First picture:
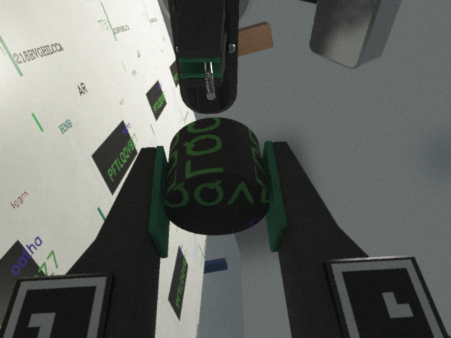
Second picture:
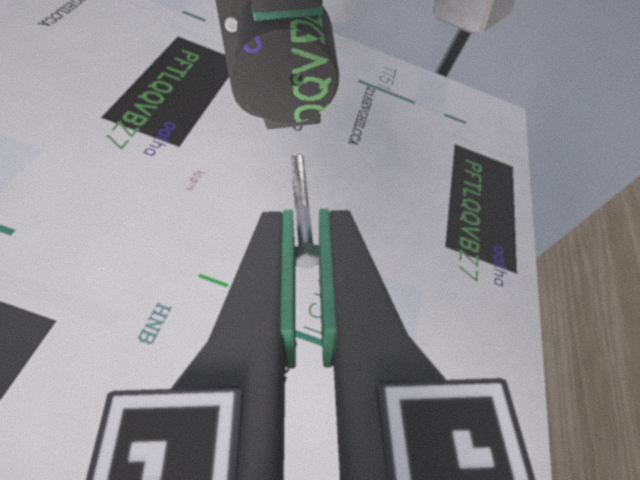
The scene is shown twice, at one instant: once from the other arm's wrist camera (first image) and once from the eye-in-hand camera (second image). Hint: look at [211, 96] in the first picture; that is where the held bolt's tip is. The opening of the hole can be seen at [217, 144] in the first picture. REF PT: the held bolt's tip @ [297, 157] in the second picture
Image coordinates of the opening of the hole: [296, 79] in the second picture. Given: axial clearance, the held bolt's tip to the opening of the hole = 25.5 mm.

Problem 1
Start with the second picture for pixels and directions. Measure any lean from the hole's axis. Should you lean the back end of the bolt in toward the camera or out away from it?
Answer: toward

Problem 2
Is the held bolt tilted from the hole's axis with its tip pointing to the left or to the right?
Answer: Left

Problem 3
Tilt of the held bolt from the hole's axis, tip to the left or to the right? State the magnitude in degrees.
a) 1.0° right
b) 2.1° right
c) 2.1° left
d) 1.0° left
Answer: c
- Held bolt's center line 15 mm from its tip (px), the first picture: [208, 73]
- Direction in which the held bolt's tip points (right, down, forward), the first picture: [0.09, 0.76, -0.64]
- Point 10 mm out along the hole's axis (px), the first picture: [216, 123]

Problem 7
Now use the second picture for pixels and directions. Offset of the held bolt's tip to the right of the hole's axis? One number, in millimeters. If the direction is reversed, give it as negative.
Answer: -1
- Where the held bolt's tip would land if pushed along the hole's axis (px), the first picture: [213, 147]
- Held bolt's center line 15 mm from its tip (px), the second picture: [302, 214]

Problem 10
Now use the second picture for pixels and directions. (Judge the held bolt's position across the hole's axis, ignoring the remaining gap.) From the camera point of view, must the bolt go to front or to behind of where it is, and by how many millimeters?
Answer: To front, 1 mm
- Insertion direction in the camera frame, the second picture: [-0.07, -0.82, 0.57]
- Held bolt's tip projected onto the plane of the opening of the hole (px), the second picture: [293, 84]
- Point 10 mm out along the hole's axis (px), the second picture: [297, 106]

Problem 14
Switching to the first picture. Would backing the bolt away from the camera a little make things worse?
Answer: Yes

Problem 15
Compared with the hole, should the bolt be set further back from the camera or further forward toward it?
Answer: Further forward
